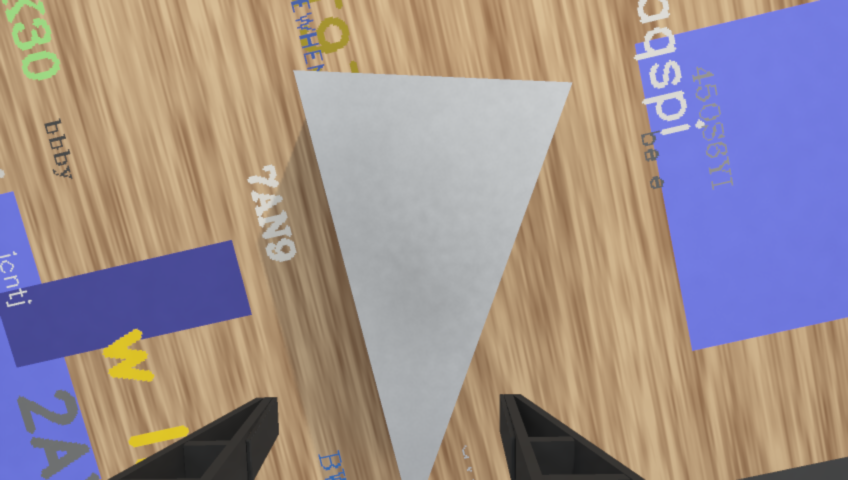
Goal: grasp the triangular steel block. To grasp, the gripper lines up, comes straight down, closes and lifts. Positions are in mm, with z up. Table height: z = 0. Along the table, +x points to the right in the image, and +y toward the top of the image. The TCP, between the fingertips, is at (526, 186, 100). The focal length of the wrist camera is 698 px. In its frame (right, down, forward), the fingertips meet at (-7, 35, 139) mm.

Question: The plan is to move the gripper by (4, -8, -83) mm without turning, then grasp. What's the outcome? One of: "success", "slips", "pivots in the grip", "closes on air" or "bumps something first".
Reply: pivots in the grip

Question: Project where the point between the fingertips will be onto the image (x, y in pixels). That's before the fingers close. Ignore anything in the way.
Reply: (419, 339)

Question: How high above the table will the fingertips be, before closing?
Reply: 17 mm
